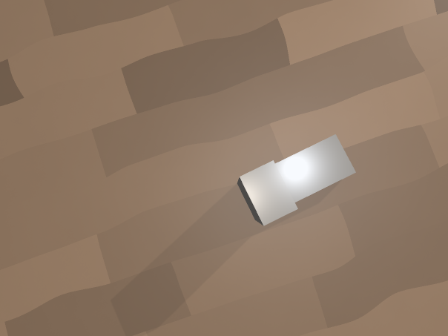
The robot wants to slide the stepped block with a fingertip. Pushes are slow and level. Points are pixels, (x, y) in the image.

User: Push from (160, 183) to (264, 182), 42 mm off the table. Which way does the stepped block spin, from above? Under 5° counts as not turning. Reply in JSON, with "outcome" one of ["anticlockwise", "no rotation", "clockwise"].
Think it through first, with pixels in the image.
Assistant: In the image, it goes mostly right.
The center of mass is at (282, 184). Projected to the push's height, it's at (289, 181).
The push's line passes through the center of mass.
Pushing right, through the center of mass, slides it with almost no turn.
Answer: {"outcome": "no rotation"}
